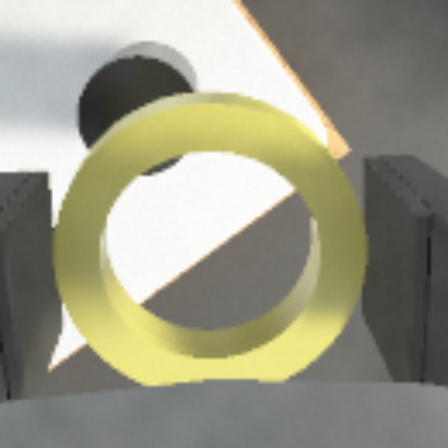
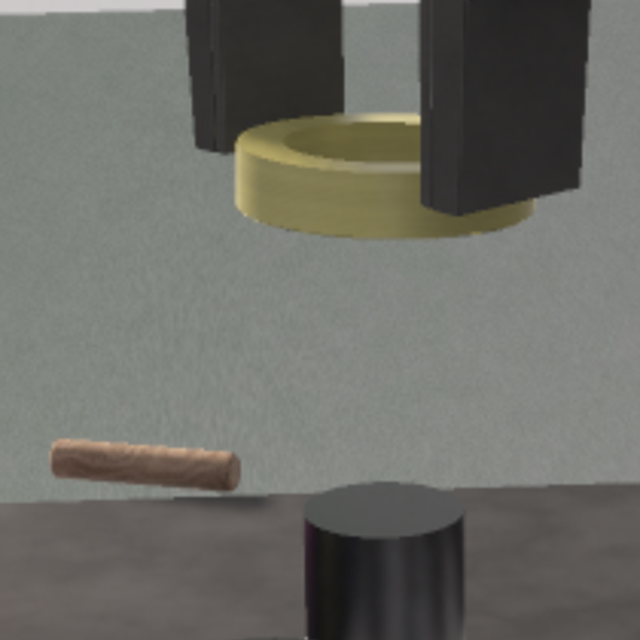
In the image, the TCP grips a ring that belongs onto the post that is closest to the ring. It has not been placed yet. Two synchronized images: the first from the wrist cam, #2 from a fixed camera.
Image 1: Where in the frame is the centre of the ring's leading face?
(209, 236)
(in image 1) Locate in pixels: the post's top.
(137, 116)
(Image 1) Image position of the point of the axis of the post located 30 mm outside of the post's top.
(125, 146)
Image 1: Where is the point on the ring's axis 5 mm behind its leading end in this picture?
(209, 248)
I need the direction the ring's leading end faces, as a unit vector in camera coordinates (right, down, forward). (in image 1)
[-0.01, -0.35, 0.94]
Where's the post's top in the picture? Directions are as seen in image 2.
(383, 509)
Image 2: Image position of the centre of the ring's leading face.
(385, 206)
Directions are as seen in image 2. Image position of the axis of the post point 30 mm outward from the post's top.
(380, 312)
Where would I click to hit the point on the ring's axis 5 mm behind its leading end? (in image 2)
(386, 172)
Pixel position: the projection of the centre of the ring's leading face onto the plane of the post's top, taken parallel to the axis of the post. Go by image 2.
(389, 468)
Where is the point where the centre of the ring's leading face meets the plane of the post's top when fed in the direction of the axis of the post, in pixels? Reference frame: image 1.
(206, 175)
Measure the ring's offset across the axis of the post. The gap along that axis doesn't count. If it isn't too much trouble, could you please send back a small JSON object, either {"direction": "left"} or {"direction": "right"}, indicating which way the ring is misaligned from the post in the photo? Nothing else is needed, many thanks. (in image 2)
{"direction": "right"}
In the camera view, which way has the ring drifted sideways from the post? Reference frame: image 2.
To the right
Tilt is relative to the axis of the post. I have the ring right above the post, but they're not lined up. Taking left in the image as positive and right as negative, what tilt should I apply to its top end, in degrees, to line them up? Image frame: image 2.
2°
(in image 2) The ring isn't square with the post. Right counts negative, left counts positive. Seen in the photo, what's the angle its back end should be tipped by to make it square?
2°
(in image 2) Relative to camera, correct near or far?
Near
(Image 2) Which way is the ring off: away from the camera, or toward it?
away
